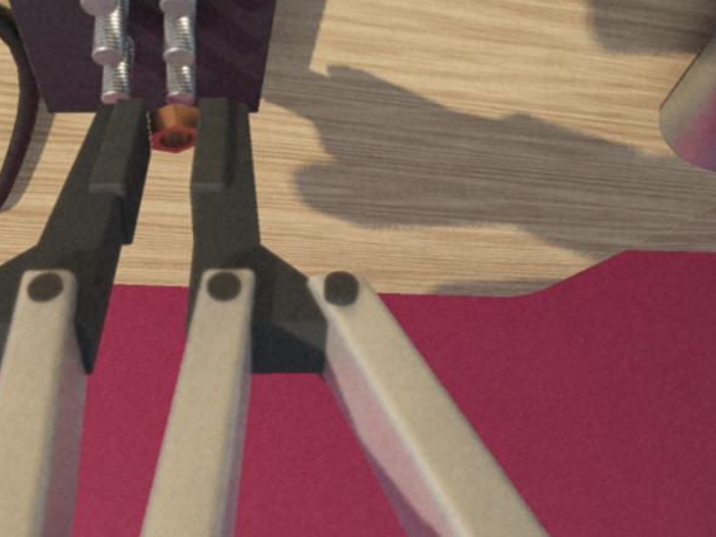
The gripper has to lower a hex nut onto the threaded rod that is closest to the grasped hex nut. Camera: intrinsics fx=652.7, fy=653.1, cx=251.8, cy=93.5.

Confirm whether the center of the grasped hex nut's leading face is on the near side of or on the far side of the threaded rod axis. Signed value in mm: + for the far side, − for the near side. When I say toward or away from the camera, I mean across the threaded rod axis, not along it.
-0.7
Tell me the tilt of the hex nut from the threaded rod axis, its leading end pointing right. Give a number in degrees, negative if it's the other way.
-8
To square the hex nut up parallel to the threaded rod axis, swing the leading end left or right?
right
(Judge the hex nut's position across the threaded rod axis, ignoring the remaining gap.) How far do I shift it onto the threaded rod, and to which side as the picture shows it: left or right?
1.4 mm to the right
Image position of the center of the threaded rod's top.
(180, 100)
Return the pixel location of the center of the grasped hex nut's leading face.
(173, 117)
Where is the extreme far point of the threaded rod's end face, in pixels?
(180, 107)
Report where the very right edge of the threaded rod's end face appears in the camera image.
(194, 100)
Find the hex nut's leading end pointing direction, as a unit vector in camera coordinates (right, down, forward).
[-0.18, -0.82, 0.54]
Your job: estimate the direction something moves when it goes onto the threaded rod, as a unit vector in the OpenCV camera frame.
[-0.05, -0.84, 0.54]
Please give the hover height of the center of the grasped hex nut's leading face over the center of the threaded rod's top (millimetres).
4.5 mm
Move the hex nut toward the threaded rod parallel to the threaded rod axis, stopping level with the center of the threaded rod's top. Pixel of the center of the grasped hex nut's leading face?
(173, 98)
